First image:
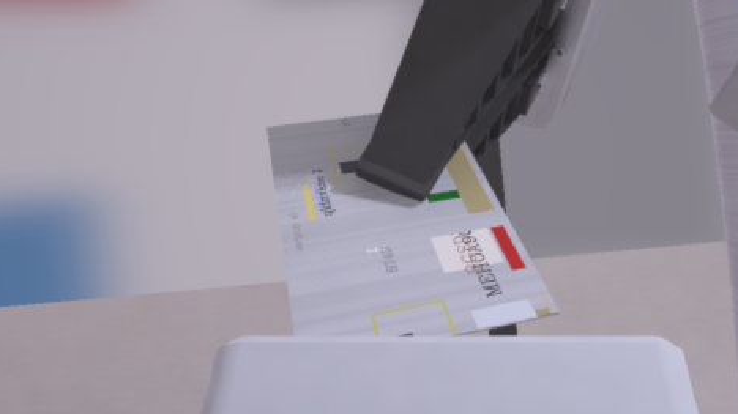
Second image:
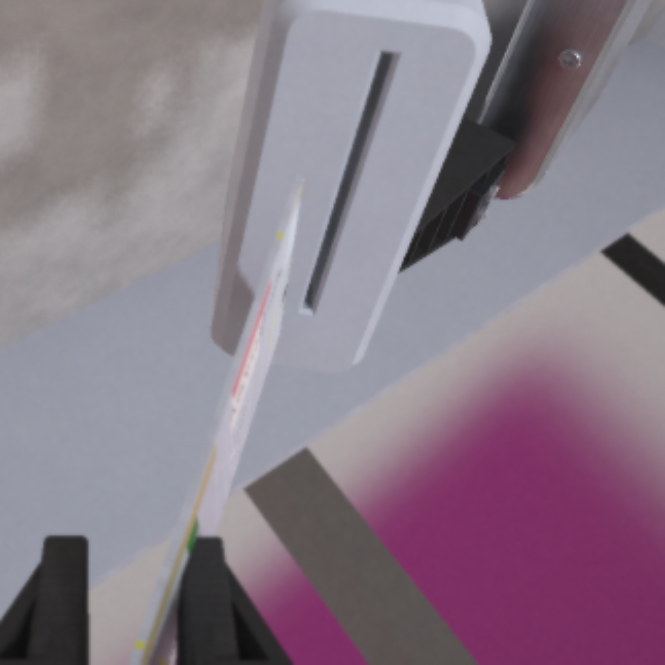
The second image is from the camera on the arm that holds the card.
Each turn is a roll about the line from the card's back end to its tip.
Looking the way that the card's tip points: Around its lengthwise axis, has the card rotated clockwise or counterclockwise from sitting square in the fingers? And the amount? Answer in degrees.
Counterclockwise, 5.4°
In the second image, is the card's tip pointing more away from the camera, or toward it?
Away
